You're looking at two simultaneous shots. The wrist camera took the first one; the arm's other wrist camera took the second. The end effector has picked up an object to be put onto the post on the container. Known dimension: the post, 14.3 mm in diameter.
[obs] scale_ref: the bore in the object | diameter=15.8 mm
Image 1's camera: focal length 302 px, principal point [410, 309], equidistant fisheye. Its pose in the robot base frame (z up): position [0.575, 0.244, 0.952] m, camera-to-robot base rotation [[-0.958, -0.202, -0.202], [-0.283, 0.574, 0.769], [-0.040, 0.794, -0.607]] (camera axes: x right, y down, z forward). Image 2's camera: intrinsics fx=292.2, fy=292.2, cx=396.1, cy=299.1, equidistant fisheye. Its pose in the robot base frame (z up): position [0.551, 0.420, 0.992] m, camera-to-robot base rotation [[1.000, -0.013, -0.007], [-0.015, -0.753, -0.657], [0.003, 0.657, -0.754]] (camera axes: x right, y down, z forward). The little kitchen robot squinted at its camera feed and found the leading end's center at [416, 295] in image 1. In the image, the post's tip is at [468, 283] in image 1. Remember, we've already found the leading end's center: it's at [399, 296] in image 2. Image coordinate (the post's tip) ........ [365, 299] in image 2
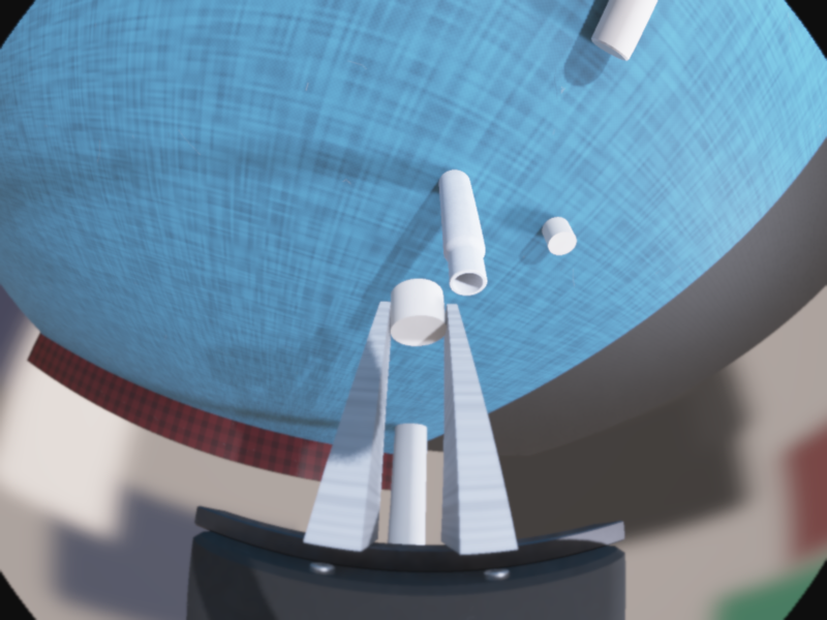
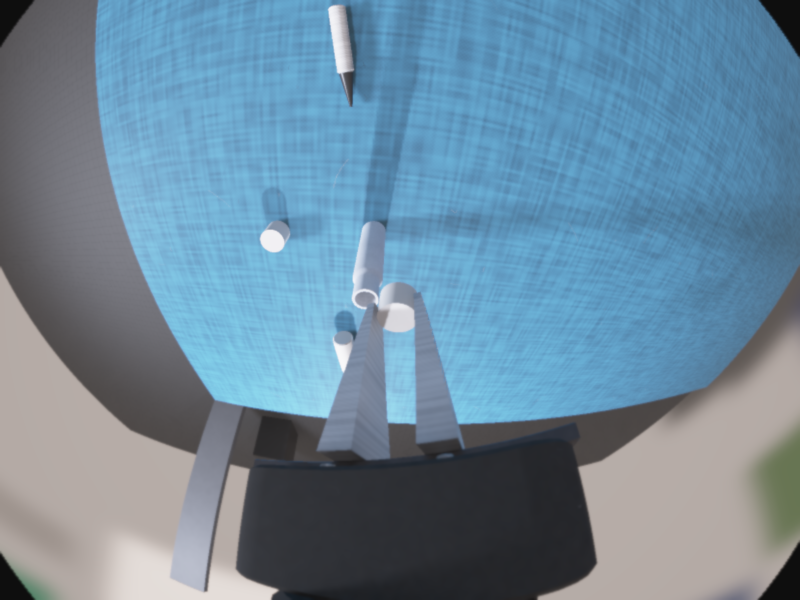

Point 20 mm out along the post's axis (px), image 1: [472, 327]
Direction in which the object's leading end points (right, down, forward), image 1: [-0.04, -0.80, 0.60]
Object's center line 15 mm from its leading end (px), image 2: [397, 317]
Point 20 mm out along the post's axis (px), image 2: [362, 326]
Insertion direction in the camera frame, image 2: [0.00, -0.66, 0.75]
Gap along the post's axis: 5.8 mm
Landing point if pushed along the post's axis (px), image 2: [399, 289]
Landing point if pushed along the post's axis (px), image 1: [416, 284]
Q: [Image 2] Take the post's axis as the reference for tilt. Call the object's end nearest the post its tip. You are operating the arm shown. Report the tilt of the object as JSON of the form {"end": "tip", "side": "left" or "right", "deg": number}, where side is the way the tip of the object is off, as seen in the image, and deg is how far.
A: {"end": "tip", "side": "right", "deg": 4.5}
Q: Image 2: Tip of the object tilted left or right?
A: Right
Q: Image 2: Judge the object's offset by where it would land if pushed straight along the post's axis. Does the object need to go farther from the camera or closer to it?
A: Farther from the camera, by 8.4 mm.
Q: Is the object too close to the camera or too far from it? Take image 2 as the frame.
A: Too close
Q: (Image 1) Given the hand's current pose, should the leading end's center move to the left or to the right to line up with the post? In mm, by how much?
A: Right, 19.3 mm
